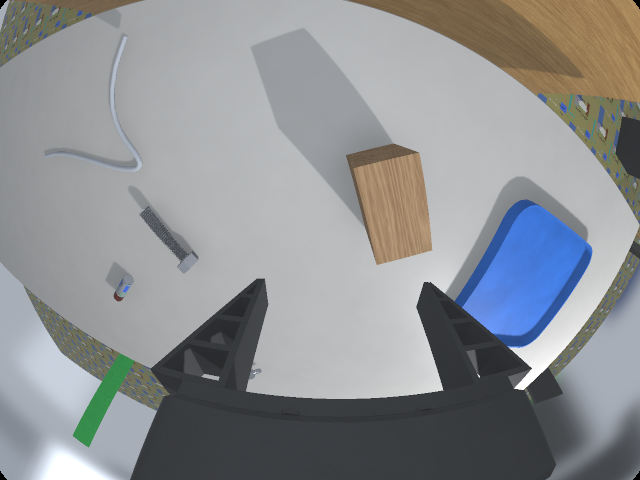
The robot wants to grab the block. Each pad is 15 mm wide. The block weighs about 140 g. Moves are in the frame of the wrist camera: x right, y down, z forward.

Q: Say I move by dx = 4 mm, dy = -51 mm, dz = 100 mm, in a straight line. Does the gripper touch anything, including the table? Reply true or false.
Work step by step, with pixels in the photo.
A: Path of the gripper's tip: (345, 295) to (337, 209)
Height above the table: 141 mm to 28 mm
After 73 mm, a finger hits the block at (392, 240).
Answer: true

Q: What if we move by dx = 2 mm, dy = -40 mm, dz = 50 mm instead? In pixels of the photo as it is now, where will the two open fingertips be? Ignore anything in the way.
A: (285, 215) and (393, 219)

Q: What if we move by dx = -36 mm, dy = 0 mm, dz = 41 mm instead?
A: (226, 276) and (338, 282)

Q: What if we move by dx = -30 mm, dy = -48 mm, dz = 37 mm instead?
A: (233, 201) and (349, 203)

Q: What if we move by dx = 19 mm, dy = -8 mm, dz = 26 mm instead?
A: (309, 268) and (431, 270)
